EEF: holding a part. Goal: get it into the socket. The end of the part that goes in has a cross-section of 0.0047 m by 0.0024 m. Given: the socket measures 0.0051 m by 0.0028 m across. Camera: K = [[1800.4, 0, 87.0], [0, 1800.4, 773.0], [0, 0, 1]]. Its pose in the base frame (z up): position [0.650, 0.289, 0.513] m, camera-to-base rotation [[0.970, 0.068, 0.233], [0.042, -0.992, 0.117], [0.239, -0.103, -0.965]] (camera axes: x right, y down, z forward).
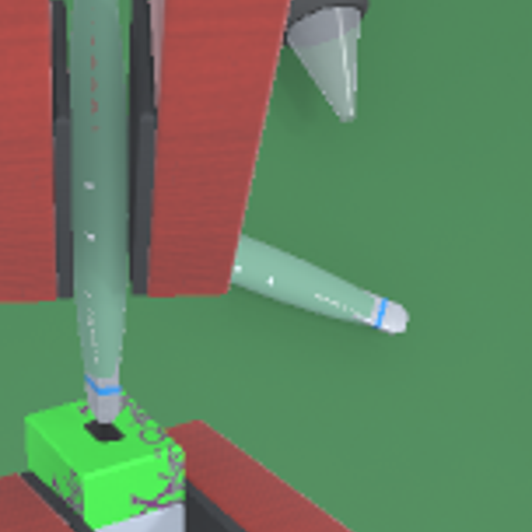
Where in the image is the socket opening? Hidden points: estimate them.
(103, 430)
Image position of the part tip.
(102, 417)
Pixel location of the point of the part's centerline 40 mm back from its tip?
(96, 58)
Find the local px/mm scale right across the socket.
8.9
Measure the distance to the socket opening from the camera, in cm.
20.6 cm
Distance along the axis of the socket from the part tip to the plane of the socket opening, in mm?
2 mm
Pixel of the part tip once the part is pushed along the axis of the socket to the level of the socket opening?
(102, 430)
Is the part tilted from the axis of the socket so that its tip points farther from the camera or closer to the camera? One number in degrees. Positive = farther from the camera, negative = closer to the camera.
1
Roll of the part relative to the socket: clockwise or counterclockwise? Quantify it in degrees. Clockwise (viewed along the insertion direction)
Hard to tell from this view: probably between 16° clockwise and 21° counterclockwise. I'd look again from closer, or from another side.
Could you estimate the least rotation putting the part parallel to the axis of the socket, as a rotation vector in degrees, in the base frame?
[-1, 0, 0]
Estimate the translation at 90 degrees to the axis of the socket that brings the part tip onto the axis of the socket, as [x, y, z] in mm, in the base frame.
[0.0, 0.0, 0.0]
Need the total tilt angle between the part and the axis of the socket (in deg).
1°
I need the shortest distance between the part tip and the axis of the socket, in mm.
0 mm
